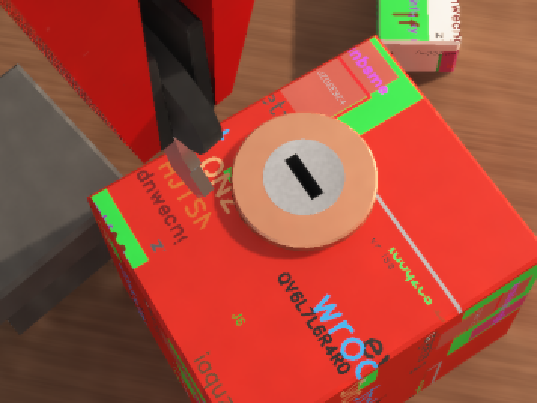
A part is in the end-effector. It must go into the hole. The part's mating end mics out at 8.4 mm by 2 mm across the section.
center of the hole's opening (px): (303, 176)
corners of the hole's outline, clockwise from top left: (284, 160), (296, 153), (324, 192), (311, 200)
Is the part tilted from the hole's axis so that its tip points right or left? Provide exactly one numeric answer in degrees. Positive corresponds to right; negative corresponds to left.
4
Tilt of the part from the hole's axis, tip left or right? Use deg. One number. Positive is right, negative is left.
4
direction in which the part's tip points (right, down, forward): [0.10, 0.46, 0.88]
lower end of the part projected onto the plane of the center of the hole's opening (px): (207, 237)
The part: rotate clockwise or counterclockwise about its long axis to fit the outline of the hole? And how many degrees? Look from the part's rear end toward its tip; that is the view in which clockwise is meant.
clockwise, 11°
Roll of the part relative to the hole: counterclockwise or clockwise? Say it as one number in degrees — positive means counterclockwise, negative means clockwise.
11
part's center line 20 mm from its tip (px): (176, 139)
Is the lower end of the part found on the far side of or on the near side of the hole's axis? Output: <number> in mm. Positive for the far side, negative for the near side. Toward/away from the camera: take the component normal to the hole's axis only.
-9.4
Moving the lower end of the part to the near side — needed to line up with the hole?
no
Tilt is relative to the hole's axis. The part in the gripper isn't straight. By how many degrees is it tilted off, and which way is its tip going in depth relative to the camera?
2°, tip away from the camera
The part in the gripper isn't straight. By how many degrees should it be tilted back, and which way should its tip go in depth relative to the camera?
2°, tip toward the camera
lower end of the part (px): (198, 189)
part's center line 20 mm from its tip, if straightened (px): (186, 132)
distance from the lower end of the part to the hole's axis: 19.8 mm
